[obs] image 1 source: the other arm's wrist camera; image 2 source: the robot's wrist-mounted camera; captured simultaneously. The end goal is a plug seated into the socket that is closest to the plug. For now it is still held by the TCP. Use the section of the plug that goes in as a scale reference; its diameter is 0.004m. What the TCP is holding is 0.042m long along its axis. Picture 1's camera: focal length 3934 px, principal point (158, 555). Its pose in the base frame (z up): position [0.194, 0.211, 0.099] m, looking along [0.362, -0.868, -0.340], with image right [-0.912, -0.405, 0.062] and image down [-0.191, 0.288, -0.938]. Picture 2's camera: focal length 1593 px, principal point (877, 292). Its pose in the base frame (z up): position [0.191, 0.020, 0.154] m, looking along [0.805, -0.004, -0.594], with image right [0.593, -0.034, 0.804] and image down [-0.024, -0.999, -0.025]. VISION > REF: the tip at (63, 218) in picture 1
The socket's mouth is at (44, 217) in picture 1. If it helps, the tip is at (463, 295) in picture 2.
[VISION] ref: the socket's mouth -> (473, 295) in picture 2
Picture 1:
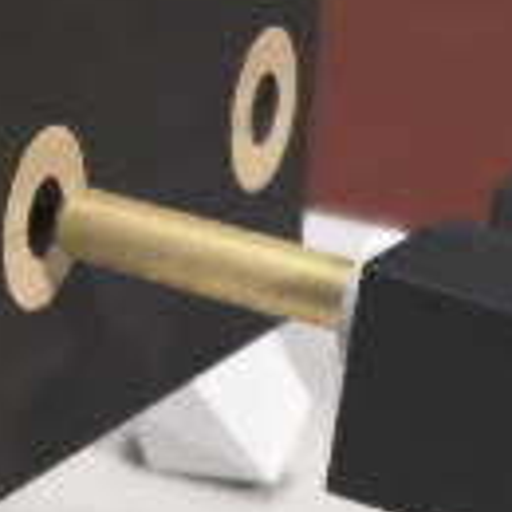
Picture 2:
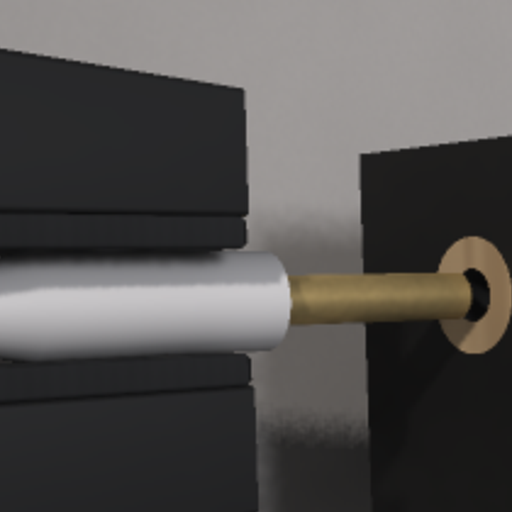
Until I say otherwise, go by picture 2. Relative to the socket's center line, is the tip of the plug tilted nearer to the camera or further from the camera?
nearer

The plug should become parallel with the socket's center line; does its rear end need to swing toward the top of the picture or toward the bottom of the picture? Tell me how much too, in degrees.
0°

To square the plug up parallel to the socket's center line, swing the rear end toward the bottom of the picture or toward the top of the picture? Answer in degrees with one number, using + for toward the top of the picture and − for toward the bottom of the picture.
0

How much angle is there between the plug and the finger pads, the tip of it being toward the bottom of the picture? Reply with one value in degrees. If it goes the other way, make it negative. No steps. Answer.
0
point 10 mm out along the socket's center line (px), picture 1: (211, 247)
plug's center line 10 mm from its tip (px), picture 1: (229, 264)
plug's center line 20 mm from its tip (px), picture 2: (240, 301)
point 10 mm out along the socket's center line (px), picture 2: (375, 298)
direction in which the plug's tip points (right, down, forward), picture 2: [0.66, -0.02, 0.75]
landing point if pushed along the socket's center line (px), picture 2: (474, 295)
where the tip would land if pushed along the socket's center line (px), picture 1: (44, 215)
